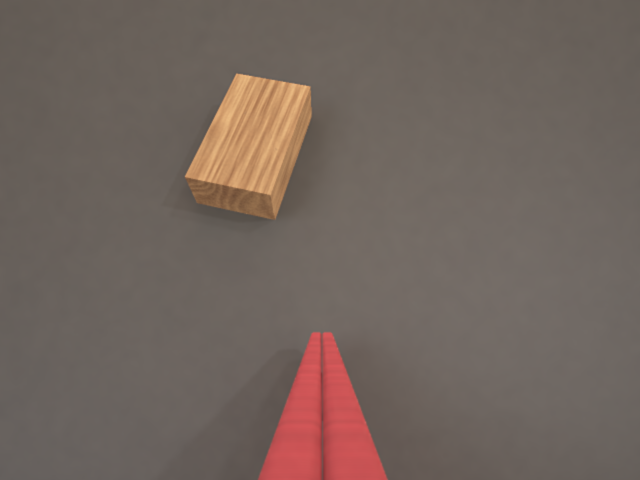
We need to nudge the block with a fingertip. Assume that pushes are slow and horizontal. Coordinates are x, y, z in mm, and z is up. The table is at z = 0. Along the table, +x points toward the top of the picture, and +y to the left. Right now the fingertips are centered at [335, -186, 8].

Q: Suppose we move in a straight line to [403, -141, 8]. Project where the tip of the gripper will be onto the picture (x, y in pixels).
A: [198, 163]

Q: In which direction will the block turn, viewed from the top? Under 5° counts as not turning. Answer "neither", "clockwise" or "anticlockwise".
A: clockwise

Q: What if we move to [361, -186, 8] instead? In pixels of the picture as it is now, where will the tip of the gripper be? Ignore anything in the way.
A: [321, 266]
